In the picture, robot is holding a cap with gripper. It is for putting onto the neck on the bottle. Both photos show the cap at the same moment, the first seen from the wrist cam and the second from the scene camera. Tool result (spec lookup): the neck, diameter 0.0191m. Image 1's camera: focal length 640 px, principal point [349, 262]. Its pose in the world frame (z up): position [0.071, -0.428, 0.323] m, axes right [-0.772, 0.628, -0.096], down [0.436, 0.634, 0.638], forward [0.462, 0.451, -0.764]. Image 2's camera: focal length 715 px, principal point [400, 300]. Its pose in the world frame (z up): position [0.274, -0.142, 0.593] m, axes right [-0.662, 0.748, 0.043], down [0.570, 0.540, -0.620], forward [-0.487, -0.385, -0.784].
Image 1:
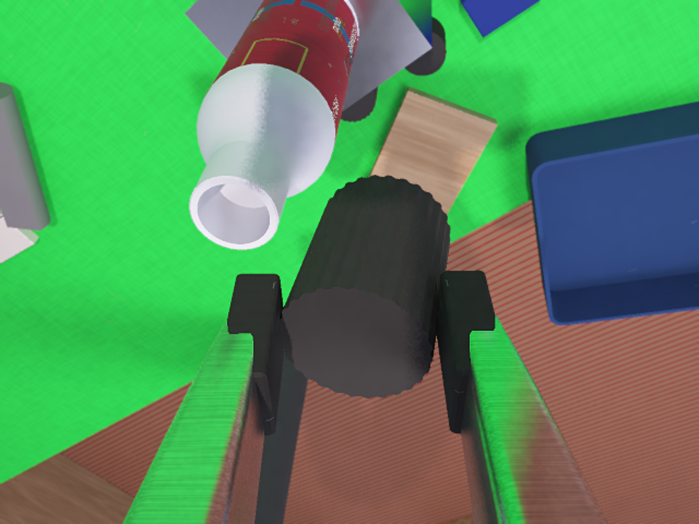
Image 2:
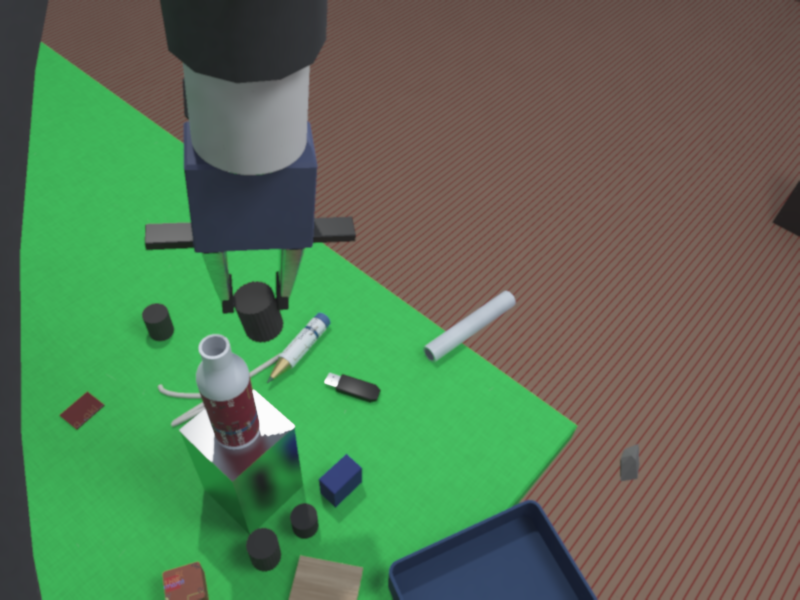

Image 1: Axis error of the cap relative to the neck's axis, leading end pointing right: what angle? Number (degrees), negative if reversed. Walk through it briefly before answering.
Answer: Leading end at [385, 230]
30 mm back along its center line: [354, 343]
If it were straight, that would be at [375, 345]
The difference has a component of 20.3 px left
At about 6.3 px/mm, that's 20.3 / 6.3 = 3.2 mm
Its back end leans asin(3.2 / 30) = 6° that way, so its leading end points right
=> 6
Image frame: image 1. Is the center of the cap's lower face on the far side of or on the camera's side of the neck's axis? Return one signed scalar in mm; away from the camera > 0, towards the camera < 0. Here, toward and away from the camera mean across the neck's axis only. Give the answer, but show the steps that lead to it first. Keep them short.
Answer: Image 1: leading end at [385, 230], neck at [233, 215]
Image 2: leading end at [264, 326], neck at [214, 346]
Let g be the gap along the axis, d the offset away from image 1's camera, and s the offset to the right in image 1
s ≈ 30.5 mm
In image 1 it looks -8.3 mm out along the axis: 0.63 g + 0.77 d - 0.14 s = -8.3
In image 2 it looks 3.4 mm out along the axis: 0.59 g - 0.73 d - 0.35 s = 3.4
Solving: g = 8.6 mm, d = -12.3 mm
=> -12.3
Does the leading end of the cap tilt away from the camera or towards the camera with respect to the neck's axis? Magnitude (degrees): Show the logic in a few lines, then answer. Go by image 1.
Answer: If it were straight, the cap would be seen about 37° from end-on
It's seen about 38° from end-on
Its back end leans 38 - 37 = 1° away from the camera, so its leading end points towards the camera
=> 1° towards
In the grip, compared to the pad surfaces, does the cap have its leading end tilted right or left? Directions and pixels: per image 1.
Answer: Right
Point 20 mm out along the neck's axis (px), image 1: [208, 277]
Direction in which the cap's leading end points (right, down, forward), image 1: [0.21, -0.63, 0.75]
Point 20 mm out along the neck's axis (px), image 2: [208, 327]
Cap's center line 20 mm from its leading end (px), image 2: [257, 307]
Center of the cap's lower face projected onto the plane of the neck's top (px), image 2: [265, 334]
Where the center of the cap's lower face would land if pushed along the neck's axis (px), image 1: [387, 204]
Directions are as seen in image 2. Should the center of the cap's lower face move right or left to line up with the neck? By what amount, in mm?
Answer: 32.9 mm left
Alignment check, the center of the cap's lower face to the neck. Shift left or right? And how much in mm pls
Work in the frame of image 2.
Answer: 32.9 mm left
